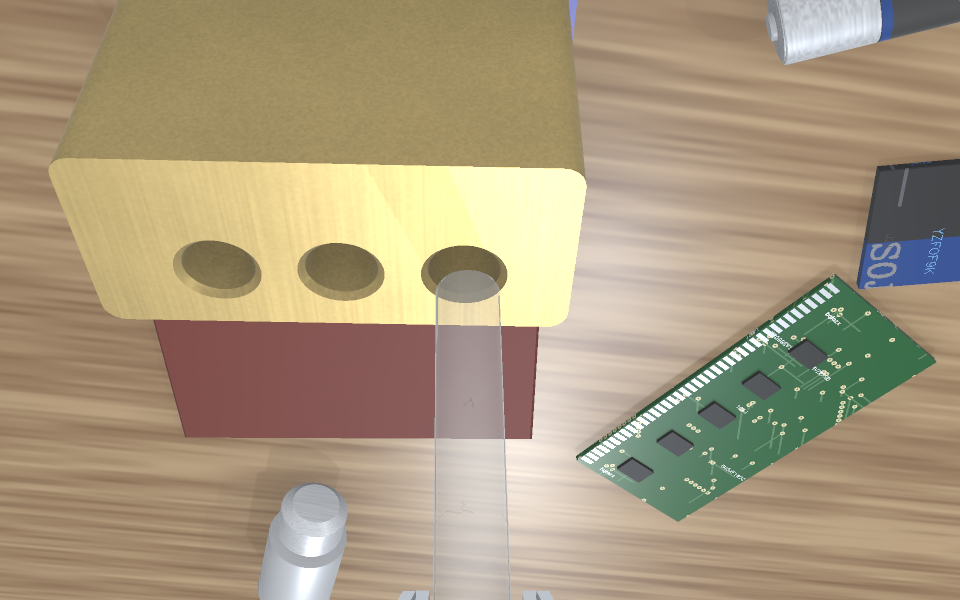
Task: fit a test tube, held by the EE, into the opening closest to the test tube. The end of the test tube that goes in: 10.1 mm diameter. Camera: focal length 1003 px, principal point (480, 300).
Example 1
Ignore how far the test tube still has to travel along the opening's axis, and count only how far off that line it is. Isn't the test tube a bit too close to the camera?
No
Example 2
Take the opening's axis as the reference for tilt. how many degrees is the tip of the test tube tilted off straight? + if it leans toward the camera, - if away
+5°
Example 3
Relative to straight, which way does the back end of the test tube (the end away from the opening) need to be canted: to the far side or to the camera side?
Camera side
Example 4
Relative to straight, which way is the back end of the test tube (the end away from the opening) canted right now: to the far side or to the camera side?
Far side
